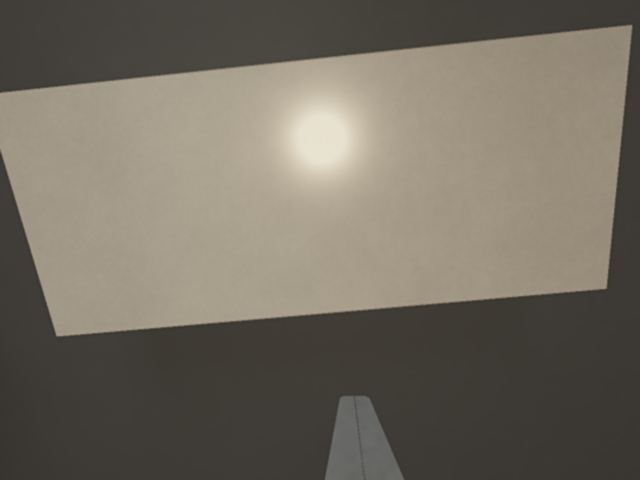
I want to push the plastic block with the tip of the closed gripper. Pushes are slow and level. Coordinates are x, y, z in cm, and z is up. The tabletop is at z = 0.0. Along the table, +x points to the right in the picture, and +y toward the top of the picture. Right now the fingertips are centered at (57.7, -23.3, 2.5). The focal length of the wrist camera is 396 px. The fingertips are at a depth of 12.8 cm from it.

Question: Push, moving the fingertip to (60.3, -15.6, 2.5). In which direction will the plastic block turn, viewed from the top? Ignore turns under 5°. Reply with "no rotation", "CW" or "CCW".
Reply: CCW

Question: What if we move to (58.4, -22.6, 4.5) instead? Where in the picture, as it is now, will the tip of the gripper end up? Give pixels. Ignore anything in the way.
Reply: (384, 426)

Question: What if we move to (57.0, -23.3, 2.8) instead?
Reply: (329, 406)
